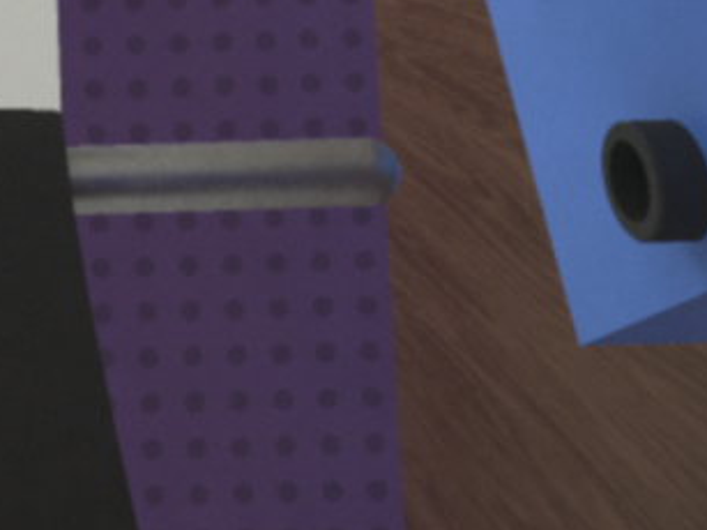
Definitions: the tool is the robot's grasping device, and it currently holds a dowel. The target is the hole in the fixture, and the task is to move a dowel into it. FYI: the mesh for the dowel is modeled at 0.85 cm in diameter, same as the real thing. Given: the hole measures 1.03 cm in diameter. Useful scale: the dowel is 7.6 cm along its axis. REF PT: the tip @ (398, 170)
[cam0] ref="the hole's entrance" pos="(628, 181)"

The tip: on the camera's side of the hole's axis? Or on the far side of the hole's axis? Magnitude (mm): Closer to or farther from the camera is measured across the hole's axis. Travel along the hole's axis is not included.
Far side, 0.6 mm
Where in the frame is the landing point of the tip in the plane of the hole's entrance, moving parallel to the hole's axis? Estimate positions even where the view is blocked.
(623, 163)
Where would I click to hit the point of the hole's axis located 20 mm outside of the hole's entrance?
(474, 185)
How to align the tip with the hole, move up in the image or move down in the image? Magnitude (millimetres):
Down, 2.1 mm
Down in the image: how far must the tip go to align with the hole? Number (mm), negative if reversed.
2.1
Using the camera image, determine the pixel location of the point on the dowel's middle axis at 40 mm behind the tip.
(94, 179)
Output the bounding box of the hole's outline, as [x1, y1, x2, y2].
[608, 139, 650, 223]
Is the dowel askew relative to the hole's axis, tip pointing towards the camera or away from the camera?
Towards
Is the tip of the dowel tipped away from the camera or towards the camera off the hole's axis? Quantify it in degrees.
Towards, 2.4°
